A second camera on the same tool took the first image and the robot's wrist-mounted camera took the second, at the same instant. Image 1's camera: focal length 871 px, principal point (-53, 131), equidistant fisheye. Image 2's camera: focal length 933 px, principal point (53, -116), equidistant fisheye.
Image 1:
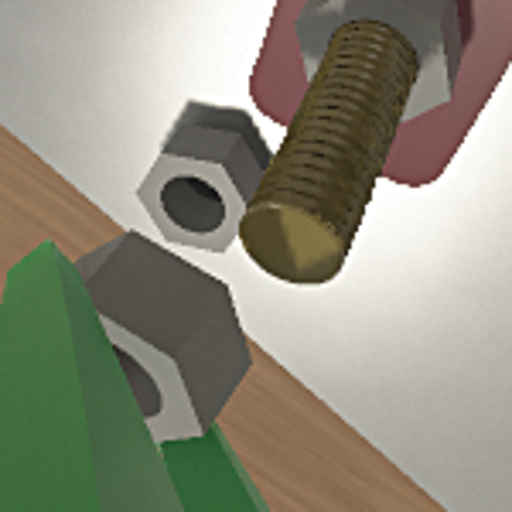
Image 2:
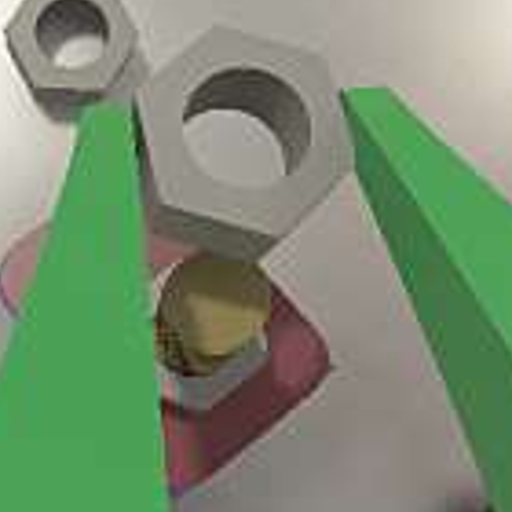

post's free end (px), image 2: (217, 299)
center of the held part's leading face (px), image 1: (165, 307)
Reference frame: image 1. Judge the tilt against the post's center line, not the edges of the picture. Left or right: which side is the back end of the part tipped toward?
Left
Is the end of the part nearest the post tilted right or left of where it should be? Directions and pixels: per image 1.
right
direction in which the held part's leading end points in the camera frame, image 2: [-0.02, 0.60, 0.80]
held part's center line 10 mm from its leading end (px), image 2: (241, 136)
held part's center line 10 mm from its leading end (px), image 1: (126, 357)
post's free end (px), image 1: (289, 248)
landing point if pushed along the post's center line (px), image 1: (193, 260)
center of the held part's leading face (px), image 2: (227, 163)
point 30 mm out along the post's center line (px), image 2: (244, 258)
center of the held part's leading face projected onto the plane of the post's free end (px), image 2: (220, 182)
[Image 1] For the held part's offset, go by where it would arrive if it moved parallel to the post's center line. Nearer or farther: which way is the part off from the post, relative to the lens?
Farther
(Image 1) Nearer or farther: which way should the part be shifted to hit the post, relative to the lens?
Nearer
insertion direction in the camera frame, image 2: [0.06, 0.56, 0.83]
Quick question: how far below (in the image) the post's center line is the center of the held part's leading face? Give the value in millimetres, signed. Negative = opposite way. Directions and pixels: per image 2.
-17
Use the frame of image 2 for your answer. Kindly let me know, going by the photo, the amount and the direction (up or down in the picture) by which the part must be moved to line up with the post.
Down, 17 mm
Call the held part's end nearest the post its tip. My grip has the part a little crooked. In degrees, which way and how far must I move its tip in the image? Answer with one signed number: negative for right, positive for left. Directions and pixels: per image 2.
-5°
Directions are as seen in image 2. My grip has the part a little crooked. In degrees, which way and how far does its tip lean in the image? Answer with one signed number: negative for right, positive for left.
5°
